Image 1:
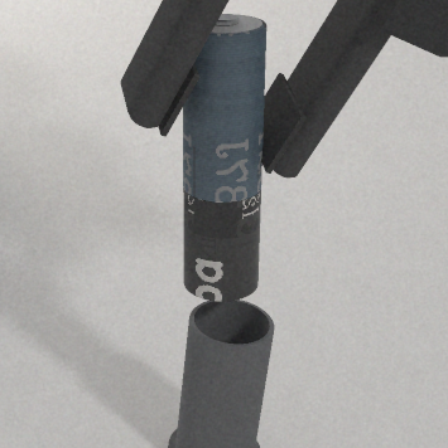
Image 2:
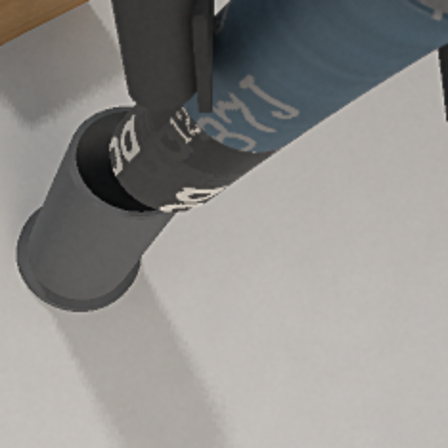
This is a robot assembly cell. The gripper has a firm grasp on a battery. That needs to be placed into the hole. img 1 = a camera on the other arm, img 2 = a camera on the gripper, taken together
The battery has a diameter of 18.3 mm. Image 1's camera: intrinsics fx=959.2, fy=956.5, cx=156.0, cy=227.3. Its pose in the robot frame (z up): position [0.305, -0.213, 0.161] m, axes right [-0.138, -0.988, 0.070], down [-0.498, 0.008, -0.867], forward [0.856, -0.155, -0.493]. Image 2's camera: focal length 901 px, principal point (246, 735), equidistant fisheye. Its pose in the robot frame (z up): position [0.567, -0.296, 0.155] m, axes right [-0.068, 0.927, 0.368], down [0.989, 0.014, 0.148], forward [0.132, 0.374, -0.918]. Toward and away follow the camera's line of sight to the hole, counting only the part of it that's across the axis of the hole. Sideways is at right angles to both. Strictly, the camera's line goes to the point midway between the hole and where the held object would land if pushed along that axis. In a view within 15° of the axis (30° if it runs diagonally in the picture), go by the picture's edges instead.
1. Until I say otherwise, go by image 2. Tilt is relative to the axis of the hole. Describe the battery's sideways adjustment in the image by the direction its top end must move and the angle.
Left, 6°
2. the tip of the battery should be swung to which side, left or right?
right
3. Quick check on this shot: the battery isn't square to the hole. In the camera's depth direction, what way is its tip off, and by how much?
Away from the camera, 2°
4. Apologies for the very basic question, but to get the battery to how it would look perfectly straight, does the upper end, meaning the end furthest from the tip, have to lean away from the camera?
Yes
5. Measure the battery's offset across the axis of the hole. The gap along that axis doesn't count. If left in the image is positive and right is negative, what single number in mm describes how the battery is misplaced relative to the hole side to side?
-4.1 mm
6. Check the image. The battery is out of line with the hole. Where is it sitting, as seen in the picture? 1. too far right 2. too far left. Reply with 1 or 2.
1
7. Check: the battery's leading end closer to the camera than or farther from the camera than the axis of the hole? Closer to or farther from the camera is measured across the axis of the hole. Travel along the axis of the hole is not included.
closer
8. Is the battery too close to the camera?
Yes.
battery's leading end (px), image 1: (220, 283)
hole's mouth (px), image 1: (231, 321)
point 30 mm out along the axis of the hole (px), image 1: (245, 216)
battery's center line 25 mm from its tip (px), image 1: (222, 191)
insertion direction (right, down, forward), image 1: [-0.07, 0.87, 0.49]
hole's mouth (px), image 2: (134, 160)
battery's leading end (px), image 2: (168, 157)
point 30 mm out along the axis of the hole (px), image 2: (196, 65)
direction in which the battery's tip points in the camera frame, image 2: [-0.43, -0.22, 0.87]
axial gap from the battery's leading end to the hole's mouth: 8.9 mm
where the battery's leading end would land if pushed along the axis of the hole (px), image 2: (151, 181)
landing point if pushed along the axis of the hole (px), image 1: (217, 313)
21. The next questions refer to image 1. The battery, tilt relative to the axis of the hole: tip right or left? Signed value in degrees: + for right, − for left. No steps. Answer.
5
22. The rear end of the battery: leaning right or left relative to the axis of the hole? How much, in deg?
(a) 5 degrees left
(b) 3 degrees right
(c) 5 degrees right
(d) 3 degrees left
a
